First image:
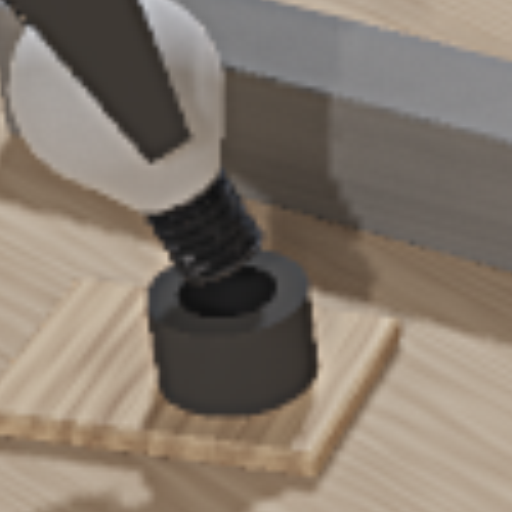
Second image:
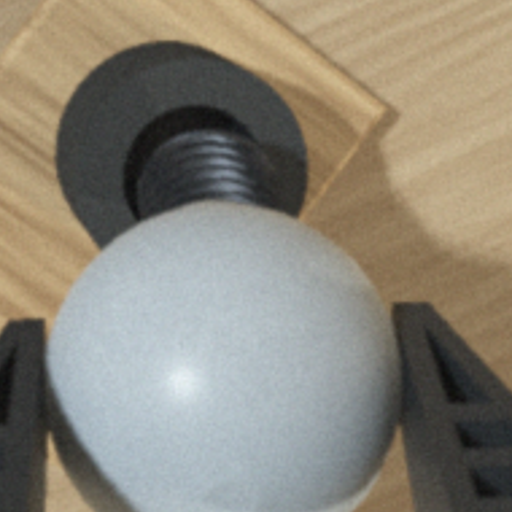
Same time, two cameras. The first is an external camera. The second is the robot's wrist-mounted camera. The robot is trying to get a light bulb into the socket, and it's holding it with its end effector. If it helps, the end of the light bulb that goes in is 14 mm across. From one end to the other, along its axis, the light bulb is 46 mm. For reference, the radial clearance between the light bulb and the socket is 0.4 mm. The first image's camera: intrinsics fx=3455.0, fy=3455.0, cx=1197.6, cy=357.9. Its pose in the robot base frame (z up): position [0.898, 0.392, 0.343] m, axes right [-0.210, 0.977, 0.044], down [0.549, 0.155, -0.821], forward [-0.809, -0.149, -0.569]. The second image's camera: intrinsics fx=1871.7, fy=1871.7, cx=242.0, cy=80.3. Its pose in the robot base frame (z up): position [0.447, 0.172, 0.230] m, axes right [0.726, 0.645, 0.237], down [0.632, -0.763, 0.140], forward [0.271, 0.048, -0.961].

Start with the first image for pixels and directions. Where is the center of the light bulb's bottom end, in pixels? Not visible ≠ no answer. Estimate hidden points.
(223, 257)
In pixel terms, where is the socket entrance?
(227, 291)
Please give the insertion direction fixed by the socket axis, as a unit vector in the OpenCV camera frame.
[-0.04, 0.82, 0.57]
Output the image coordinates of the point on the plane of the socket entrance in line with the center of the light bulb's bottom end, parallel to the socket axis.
(228, 291)
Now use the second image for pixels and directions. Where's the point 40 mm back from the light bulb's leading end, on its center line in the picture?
(227, 448)
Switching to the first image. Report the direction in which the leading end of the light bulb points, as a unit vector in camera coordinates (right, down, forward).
[0.33, 0.76, 0.55]
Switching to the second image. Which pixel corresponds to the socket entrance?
(193, 176)
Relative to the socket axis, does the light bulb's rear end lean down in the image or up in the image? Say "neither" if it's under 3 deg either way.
Down
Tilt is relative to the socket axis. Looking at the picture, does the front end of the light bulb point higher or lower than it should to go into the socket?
higher
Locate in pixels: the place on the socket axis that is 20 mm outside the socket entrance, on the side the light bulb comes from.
(240, 218)
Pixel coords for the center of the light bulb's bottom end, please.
(207, 186)
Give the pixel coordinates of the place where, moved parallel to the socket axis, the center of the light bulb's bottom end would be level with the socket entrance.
(194, 175)
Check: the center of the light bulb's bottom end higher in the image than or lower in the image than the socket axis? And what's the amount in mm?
Higher, 0.1 mm
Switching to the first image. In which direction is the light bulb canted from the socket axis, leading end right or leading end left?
Right
